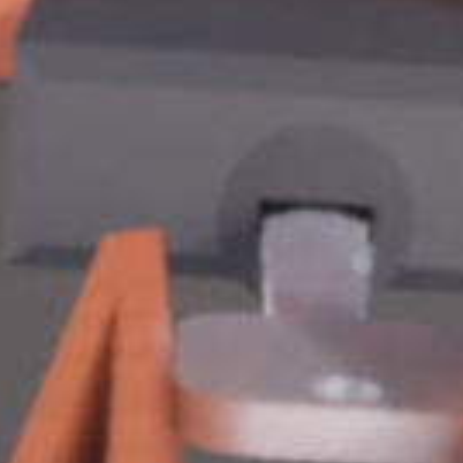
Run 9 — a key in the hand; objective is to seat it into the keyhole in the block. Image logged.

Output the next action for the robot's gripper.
It's lined up and straight, so push it straight in.

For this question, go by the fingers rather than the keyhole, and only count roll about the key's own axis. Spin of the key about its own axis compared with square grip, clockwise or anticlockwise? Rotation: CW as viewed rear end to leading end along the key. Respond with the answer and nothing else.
clockwise
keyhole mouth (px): (315, 220)
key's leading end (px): (317, 224)
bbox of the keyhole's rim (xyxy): [255, 198, 376, 243]
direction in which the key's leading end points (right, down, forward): [0.04, -0.34, 0.94]
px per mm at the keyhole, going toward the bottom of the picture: 14.5

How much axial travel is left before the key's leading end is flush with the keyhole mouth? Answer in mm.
Hard to tell from nearly end-on: probably 0 to 7 mm. A side view would help.
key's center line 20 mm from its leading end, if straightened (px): (328, 299)
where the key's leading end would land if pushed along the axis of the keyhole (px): (316, 219)
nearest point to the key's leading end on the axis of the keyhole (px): (316, 226)
